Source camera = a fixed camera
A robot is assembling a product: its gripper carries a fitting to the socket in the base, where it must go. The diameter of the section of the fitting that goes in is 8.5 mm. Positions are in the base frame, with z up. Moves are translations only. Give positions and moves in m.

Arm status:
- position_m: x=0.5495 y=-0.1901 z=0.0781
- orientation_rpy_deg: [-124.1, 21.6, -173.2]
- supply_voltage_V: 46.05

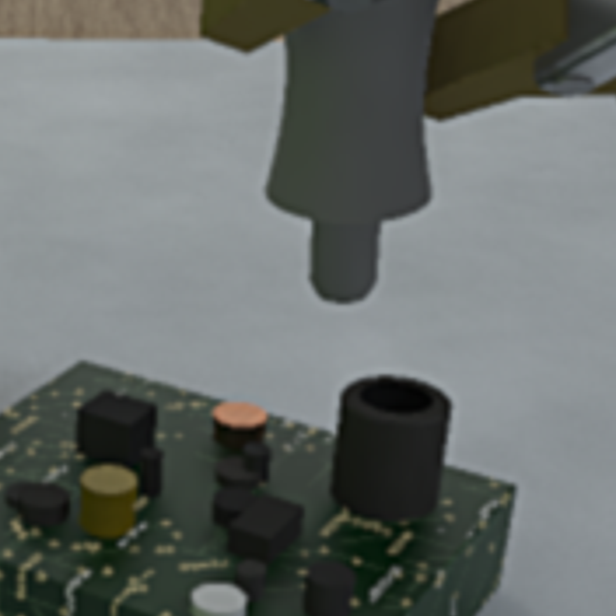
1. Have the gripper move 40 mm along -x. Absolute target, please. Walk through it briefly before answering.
Now at x=0.5495 y=-0.1901 z=0.0781
Move by x=-0.0400 y=0.0000 z=0.0000
x: 0.5495 - 0.0400 = 0.5095
y: -0.1901 + 0.0000 = -0.1901
z: 0.0781 + 0.0000 = 0.0781
Answer: x=0.5095 y=-0.1901 z=0.0781
